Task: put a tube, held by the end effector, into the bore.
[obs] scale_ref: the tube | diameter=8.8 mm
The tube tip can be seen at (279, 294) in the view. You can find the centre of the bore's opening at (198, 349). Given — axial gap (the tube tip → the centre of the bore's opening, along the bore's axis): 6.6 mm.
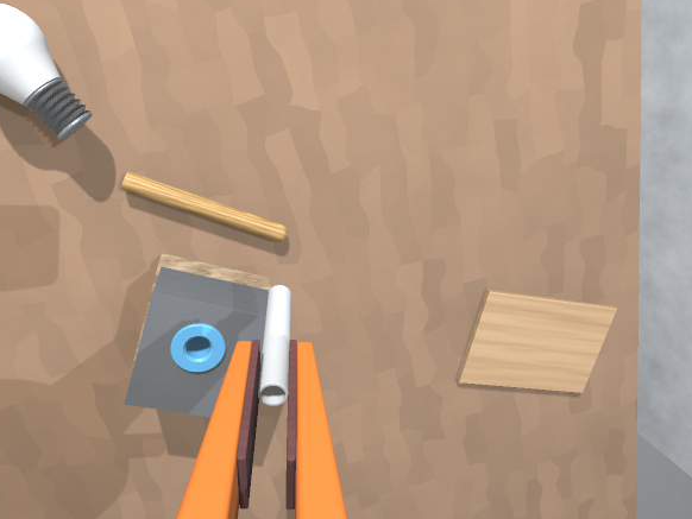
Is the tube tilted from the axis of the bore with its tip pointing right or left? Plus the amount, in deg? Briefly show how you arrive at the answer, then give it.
Tip at (279, 294)
30 mm back along its center line: (276, 347)
If it were straight, that would be at (291, 335)
The difference has a component of 15.5 px left
At about 3.09 px/mm, that's 15.5 / 3.09 = 5.0 mm
Its tail end leans asin(5.0 / 30) = 10° that way, so its tip points right
=> right, 10 deg

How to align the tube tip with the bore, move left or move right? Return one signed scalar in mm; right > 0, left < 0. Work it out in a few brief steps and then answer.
Tip at (279, 294), bore at (198, 349)
Gap along the axis ≈ 6.6 mm
Pushed straight in, it lands at (277, 287)
Its miss has a component of 84.0 px right
Scale that way ≈ 2.52 px/mm
Offset = 84.0 / 2.52 = 33.3 mm
=> -33.3

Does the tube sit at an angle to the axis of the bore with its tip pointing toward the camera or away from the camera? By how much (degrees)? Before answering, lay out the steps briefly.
Tip at (279, 294)
30 mm back along its center line: (276, 347)
If it were straight, that would be at (291, 335)
The difference has a component of 11.3 px away from the camera
At about 2.72 px/mm, that's 11.3 / 2.72 = 4.2 mm
Its tail end leans asin(4.2 / 30) = 8° that way, so its tip points toward the camera
=> toward, 8 deg

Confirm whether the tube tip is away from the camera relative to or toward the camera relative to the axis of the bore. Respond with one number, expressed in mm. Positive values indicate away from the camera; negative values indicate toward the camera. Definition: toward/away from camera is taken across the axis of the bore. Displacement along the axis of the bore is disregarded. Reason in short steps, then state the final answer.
Tip at (279, 294), bore at (198, 349)
Gap along the axis ≈ 6.6 mm
Pushed straight in, it lands at (277, 287)
Its miss has a component of 53.0 px toward the camera
Scale that way ≈ 2.24 px/mm
Offset = 53.0 / 2.24 = 23.7 mm
=> -23.7

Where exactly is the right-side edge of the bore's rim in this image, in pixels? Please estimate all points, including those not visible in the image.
(210, 347)

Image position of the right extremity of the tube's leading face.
(291, 294)

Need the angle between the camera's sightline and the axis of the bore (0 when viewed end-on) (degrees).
32 deg

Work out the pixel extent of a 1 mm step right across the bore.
2.5

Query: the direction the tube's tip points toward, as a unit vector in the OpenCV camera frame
[0.01, -0.41, 0.91]

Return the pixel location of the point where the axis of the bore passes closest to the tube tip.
(197, 358)
